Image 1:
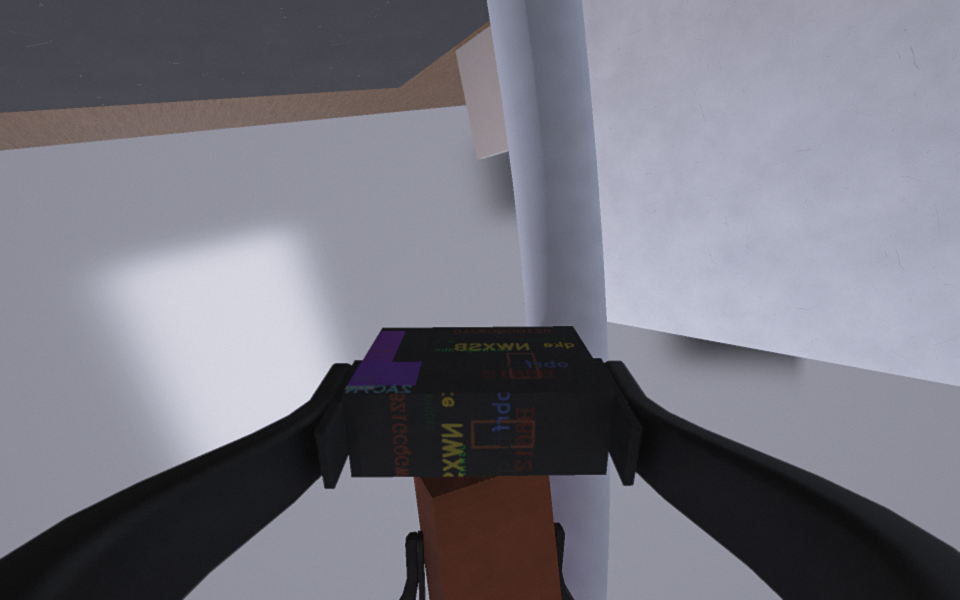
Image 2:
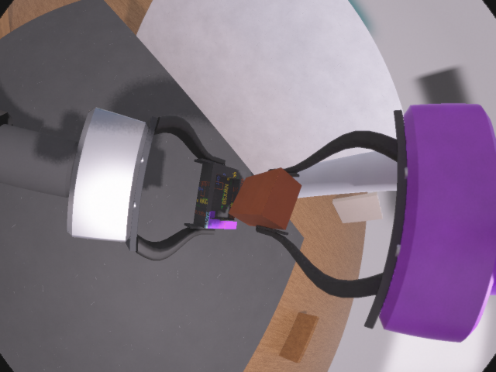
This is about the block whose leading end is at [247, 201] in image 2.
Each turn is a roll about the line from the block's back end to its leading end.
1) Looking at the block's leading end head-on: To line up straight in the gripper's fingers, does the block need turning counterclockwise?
no
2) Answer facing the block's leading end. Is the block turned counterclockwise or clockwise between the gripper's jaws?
counterclockwise
